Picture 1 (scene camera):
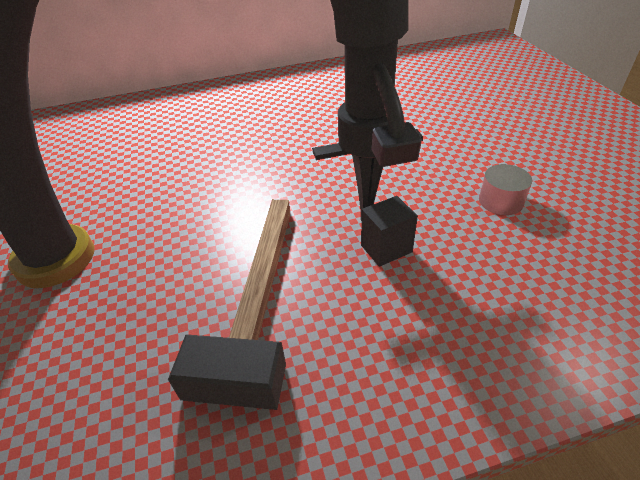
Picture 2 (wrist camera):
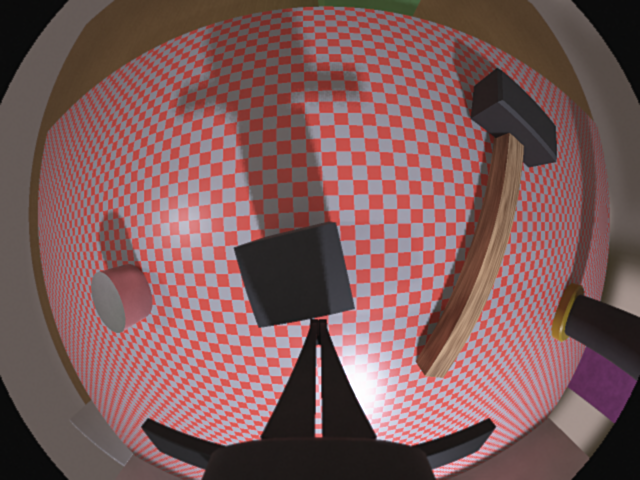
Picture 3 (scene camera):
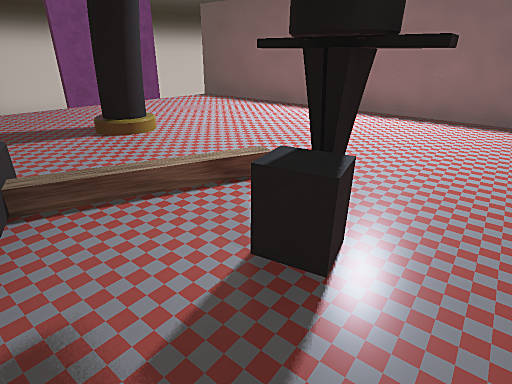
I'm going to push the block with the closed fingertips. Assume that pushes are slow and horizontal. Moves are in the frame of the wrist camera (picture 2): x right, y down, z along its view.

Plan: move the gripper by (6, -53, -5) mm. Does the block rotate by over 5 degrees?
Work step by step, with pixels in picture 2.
The push goes from (318, 323) to (328, 249).
In picture 2, it goes mostly up.
The center of mass is at (299, 265). Projected to the push's height, it's at (302, 259).
The push's line passes right of the center of mass.
Pushing up, right of the center of mass, turns it counterclockwise.
Answer: Yes.
